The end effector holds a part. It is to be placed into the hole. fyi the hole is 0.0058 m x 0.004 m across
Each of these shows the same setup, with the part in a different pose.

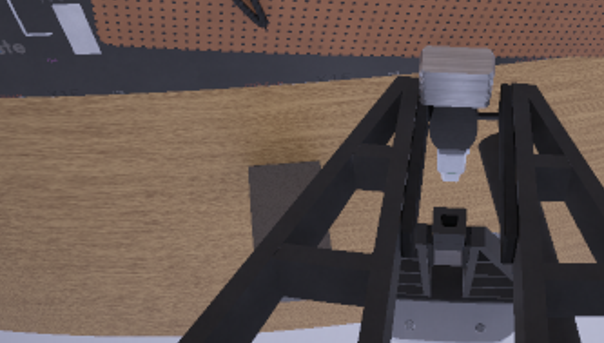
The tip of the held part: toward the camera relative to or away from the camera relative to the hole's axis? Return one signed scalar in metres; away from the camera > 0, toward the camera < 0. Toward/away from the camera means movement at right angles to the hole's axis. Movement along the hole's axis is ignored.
0.0000
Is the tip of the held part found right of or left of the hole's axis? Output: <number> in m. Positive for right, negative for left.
-0.0003
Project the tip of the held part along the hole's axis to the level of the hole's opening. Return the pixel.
(448, 220)

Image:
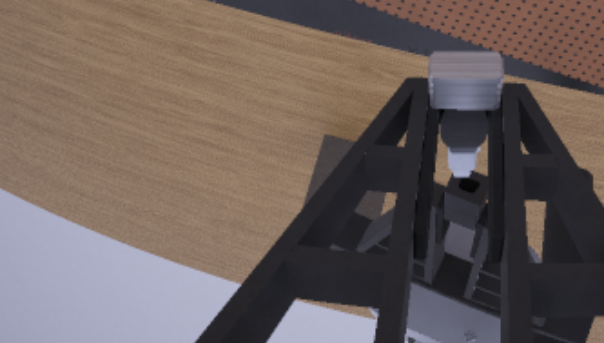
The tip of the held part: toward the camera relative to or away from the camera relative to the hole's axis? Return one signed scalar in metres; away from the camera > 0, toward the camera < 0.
-0.0008
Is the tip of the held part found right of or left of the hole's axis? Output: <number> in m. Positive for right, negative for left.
-0.0022
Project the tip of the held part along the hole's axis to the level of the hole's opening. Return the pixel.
(460, 186)

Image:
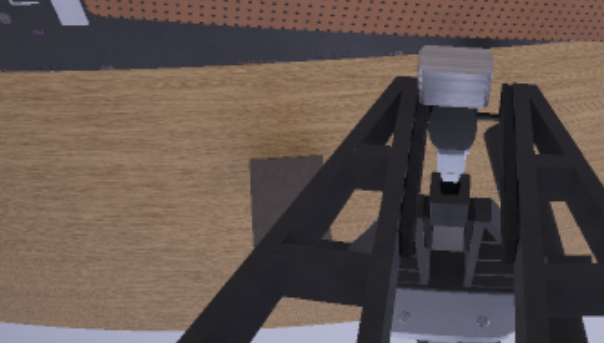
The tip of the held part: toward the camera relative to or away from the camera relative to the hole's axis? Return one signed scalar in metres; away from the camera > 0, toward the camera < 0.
0.0000
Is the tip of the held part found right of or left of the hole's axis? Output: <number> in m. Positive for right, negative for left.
0.0000
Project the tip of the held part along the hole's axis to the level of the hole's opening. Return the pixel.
(450, 188)

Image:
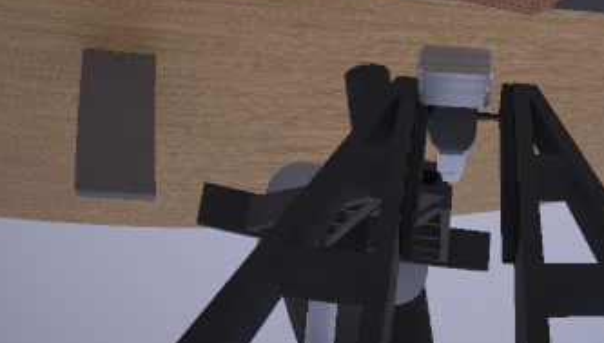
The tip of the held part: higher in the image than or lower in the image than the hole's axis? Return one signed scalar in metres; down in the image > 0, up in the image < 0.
0.0004
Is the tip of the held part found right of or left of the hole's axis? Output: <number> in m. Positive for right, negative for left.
0.0047
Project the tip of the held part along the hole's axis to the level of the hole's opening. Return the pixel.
(445, 180)

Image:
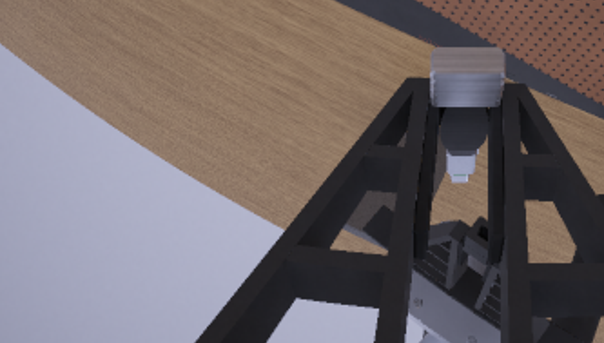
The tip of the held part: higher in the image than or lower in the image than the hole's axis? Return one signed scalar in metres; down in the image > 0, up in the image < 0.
0.0005
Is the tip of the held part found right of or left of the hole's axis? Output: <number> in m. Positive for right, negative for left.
-0.0105
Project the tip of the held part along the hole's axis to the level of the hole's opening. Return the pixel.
(454, 234)

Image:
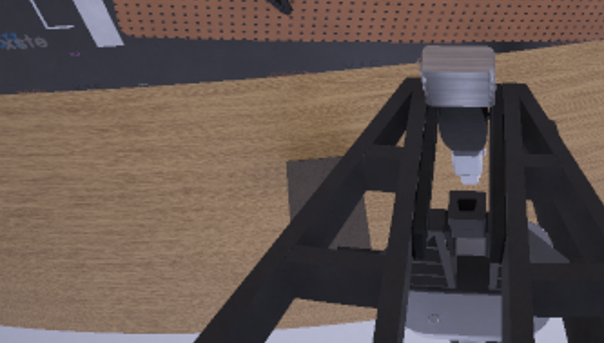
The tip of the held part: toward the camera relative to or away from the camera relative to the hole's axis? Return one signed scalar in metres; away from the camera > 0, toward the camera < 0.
-0.0004
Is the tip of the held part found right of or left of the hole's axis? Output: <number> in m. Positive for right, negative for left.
0.0014
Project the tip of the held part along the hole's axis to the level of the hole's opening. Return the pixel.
(471, 206)

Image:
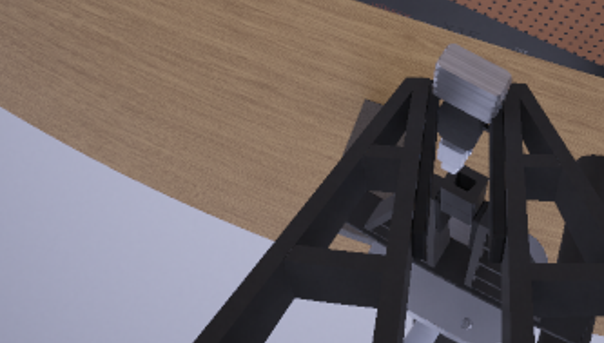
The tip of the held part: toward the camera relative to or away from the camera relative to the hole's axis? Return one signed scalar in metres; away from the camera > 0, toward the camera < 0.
0.0006
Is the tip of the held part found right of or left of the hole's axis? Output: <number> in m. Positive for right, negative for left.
-0.0039
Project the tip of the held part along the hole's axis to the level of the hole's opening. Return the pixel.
(450, 179)

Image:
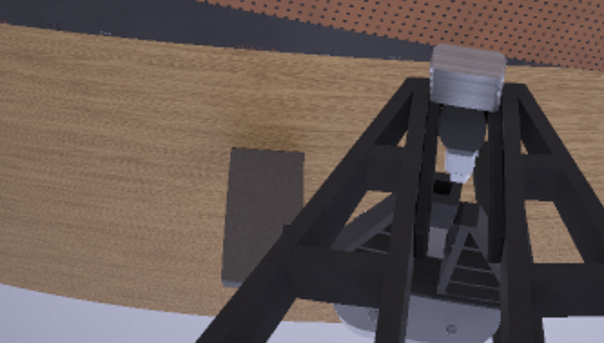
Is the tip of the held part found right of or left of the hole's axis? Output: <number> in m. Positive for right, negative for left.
0.0038
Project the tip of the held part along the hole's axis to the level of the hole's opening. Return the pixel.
(455, 190)
